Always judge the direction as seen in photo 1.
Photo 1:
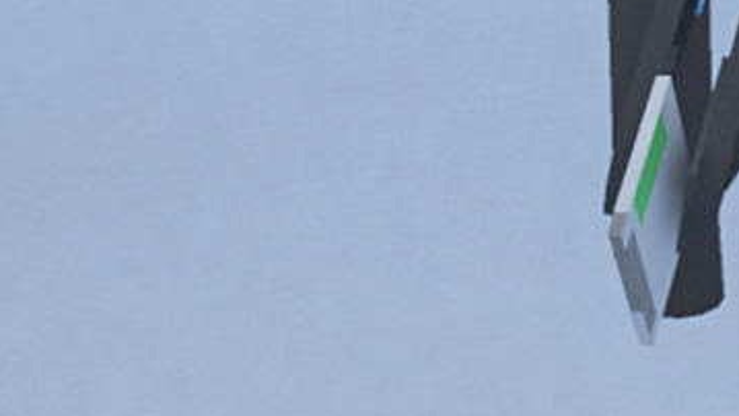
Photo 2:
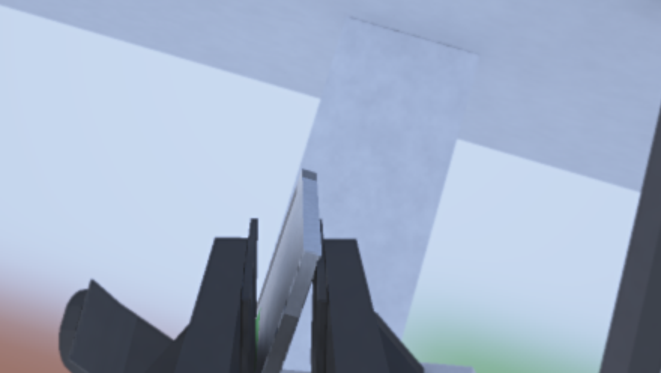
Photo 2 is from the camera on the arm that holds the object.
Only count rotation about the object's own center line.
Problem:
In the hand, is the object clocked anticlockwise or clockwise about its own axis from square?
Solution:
anticlockwise
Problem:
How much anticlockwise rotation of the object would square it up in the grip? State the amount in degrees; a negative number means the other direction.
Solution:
-17
